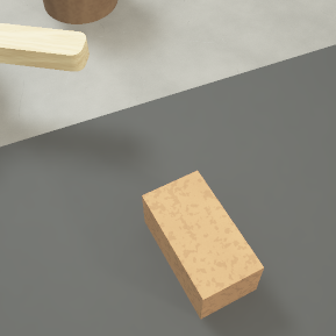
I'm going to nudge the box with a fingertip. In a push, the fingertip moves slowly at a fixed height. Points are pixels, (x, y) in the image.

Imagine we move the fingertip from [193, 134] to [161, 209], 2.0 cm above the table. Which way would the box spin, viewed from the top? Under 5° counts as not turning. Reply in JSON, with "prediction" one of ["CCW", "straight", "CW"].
{"prediction": "CCW"}
